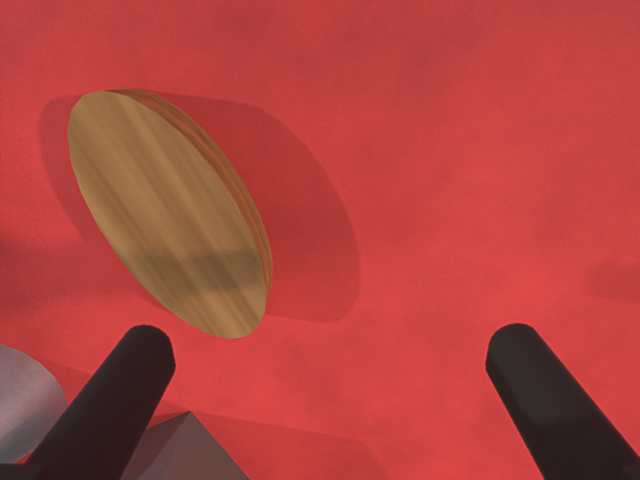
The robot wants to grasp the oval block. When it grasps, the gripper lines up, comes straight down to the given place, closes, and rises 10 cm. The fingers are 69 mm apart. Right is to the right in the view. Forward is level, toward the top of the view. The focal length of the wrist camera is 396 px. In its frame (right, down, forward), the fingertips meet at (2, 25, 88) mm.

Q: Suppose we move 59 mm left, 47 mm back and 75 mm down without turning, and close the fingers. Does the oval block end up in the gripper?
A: No.
